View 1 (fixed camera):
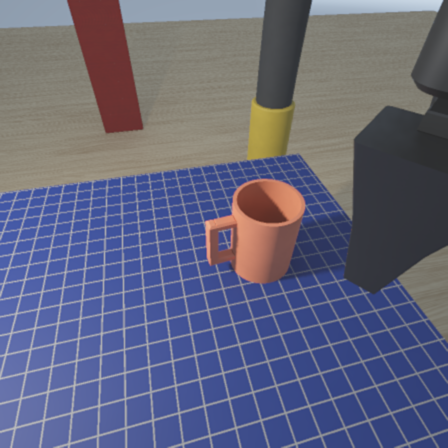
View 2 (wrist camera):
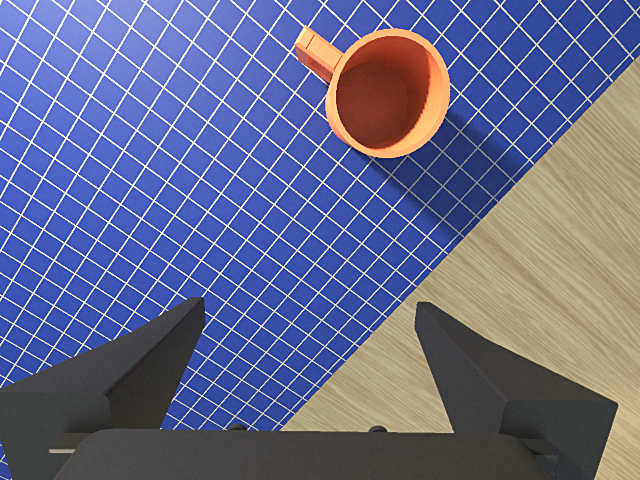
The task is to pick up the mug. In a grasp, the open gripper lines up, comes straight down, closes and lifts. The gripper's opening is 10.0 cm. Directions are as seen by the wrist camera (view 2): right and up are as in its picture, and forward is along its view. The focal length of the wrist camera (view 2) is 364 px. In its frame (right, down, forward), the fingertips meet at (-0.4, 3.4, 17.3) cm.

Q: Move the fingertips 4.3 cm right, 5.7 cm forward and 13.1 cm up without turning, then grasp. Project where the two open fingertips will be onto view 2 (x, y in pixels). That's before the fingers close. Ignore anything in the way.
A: (301, 83) and (459, 88)

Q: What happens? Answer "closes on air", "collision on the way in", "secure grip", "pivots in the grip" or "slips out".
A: secure grip

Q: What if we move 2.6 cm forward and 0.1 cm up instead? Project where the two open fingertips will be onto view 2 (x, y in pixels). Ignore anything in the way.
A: (220, 298) and (403, 302)

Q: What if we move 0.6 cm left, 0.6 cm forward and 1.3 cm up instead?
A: (197, 281) and (401, 285)

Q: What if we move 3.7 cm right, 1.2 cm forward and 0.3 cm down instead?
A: (286, 311) and (482, 315)

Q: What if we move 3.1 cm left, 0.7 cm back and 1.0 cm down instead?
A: (130, 336) and (351, 340)

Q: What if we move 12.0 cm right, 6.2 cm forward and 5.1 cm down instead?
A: (422, 371) and (575, 374)

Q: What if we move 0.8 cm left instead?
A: (188, 310) and (398, 314)

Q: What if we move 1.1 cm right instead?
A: (227, 310) and (438, 314)

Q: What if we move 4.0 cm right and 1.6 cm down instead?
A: (288, 345) and (498, 348)
